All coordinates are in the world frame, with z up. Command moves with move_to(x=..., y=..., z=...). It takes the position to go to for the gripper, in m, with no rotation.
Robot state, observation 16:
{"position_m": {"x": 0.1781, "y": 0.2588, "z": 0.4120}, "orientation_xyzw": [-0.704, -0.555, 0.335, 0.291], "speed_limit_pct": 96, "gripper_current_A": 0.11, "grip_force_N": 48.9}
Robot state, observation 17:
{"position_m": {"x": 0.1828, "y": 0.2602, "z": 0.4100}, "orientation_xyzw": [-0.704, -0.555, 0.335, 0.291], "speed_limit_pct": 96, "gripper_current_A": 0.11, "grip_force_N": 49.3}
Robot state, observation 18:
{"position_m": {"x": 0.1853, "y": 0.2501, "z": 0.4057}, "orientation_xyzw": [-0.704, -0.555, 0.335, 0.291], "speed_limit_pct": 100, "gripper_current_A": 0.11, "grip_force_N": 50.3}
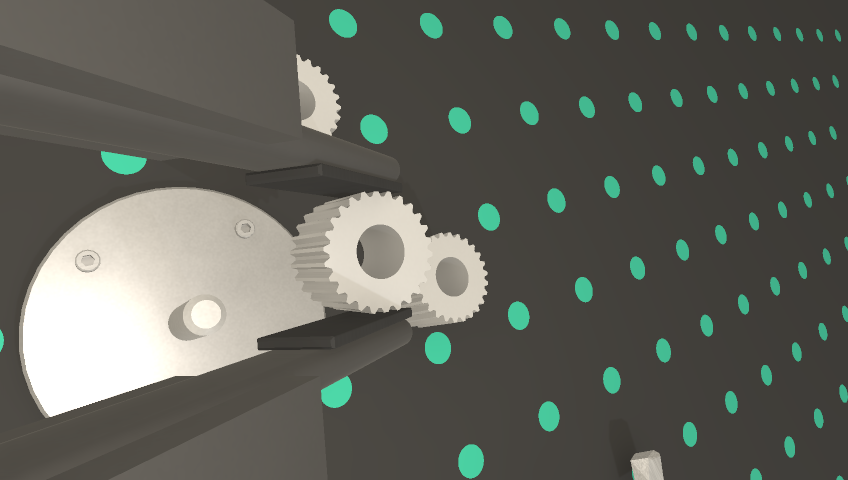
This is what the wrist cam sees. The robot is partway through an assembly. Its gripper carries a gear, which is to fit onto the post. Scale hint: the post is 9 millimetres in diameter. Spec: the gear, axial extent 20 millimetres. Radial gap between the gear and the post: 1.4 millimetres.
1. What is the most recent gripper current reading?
0.11 A
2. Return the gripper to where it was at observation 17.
move_to(x=0.1828, y=0.2602, z=0.4100)
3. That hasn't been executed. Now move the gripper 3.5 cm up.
move_to(x=0.1853, y=0.2501, z=0.4407)
